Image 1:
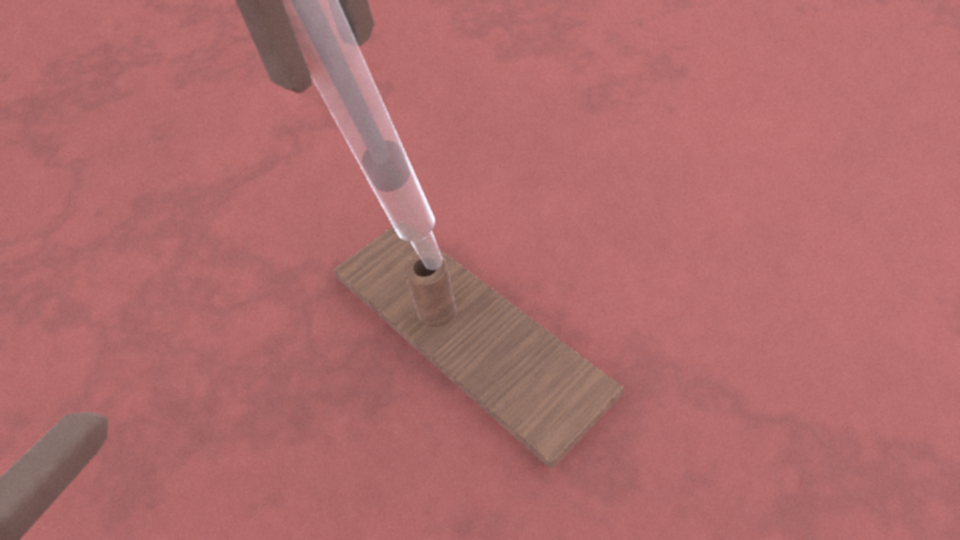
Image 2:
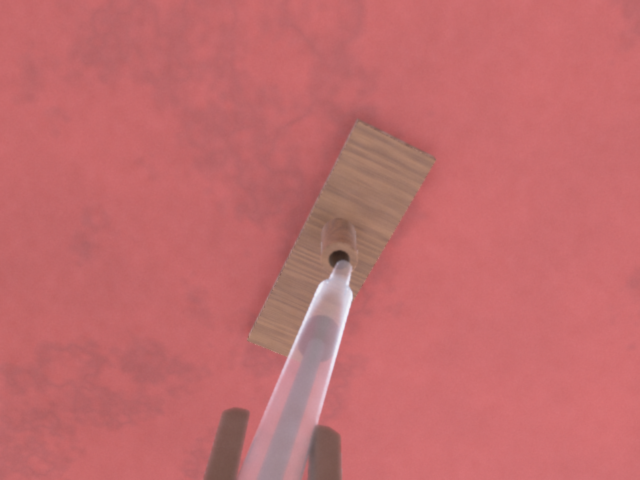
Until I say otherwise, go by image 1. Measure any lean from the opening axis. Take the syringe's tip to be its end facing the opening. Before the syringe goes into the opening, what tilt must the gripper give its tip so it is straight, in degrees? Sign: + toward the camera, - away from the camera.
+6°
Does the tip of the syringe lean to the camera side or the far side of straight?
It leans to the far side, by 6°.
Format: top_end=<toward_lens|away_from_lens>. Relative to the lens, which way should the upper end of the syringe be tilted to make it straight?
top_end=away_from_lens
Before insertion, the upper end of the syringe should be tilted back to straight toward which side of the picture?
Right
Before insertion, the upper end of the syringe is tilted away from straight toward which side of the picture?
Left
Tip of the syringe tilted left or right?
Right
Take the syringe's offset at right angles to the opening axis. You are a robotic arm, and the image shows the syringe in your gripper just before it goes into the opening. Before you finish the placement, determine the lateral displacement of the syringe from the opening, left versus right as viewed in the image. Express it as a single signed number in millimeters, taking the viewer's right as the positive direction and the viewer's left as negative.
+2 mm
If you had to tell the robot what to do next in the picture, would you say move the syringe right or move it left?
I'd say move it left.
